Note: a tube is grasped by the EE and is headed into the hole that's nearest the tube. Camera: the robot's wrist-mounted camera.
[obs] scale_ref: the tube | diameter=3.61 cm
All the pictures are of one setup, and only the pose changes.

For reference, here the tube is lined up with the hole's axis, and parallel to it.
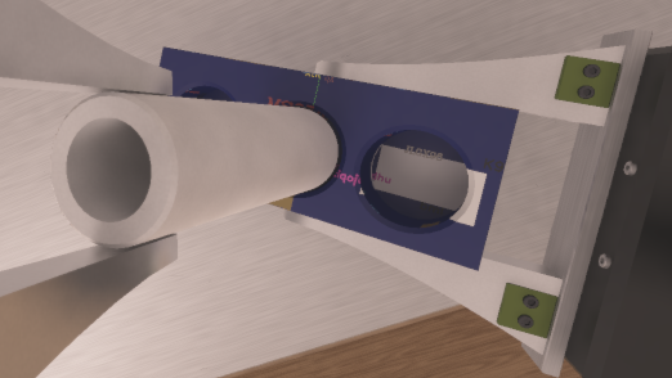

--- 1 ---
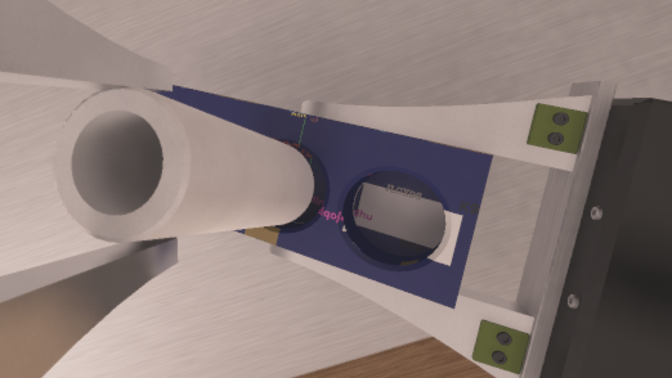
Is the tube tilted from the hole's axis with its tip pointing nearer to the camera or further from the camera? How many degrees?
Further, 5°
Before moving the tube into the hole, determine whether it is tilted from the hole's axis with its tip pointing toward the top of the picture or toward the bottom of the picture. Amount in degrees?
Down, 4°
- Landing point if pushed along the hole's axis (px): (276, 181)

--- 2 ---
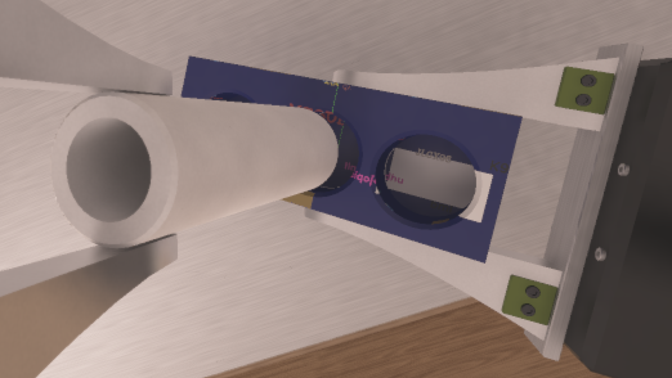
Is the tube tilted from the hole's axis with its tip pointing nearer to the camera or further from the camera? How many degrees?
0°
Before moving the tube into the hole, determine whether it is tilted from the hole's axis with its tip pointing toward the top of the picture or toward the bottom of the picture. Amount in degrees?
0°
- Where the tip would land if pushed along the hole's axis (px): (312, 147)

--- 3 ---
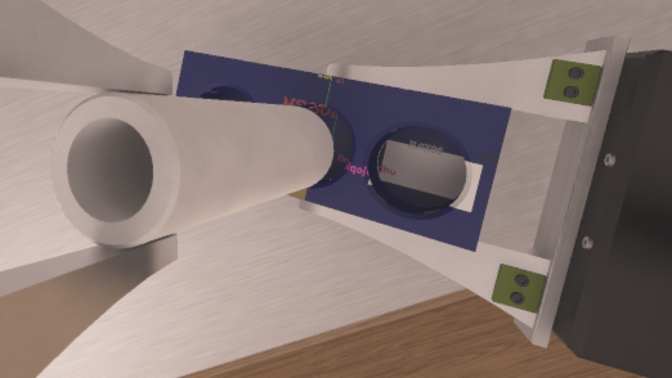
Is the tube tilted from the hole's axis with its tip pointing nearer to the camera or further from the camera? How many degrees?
0°
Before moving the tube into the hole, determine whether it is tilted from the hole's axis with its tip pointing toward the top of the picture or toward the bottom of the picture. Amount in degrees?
0°
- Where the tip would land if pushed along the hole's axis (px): (309, 145)

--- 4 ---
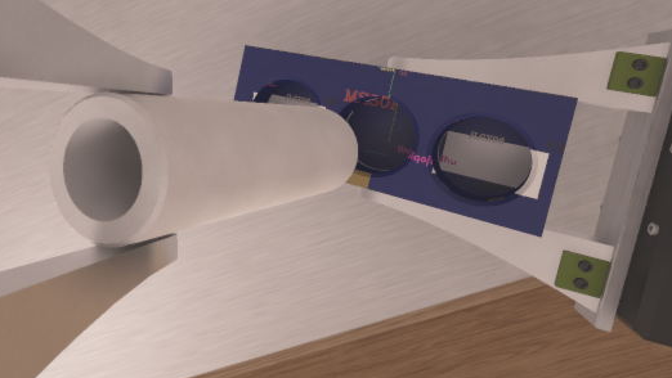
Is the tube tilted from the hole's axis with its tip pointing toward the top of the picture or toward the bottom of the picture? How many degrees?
0°
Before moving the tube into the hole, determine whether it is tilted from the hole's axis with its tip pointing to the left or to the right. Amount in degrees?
Right, 3°
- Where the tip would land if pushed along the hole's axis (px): (348, 145)

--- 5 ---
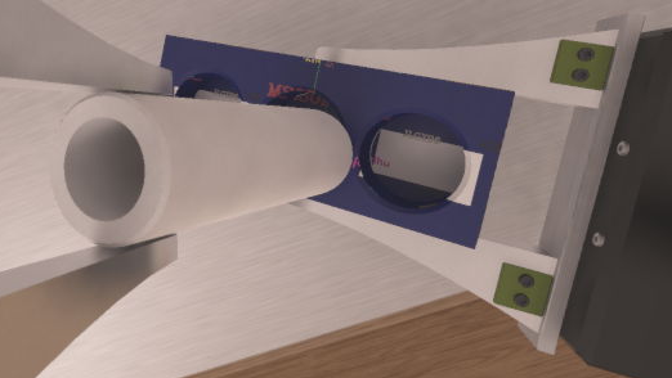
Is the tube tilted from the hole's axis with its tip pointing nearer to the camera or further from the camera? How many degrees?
Nearer, 3°
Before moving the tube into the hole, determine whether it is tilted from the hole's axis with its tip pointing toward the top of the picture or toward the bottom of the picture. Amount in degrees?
Down, 1°
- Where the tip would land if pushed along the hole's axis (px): (312, 151)

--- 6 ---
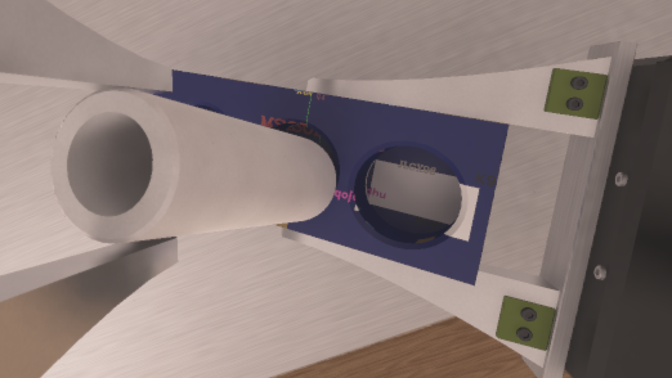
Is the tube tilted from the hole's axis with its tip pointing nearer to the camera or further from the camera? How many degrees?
Further, 2°
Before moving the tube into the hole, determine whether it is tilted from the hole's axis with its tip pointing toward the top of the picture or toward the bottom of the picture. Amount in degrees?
Down, 5°
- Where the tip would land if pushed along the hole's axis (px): (293, 178)

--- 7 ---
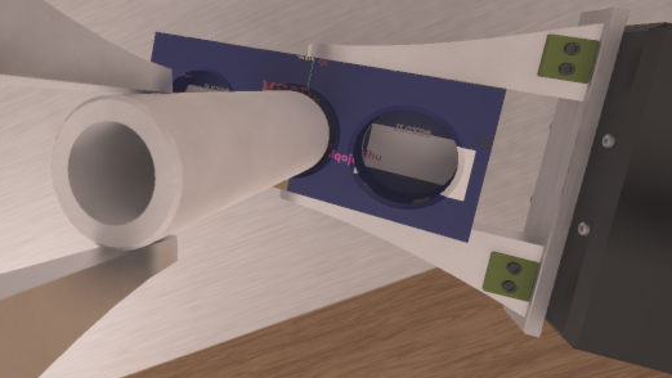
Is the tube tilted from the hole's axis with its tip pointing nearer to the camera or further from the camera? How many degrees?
Nearer, 1°
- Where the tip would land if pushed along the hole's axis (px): (289, 131)
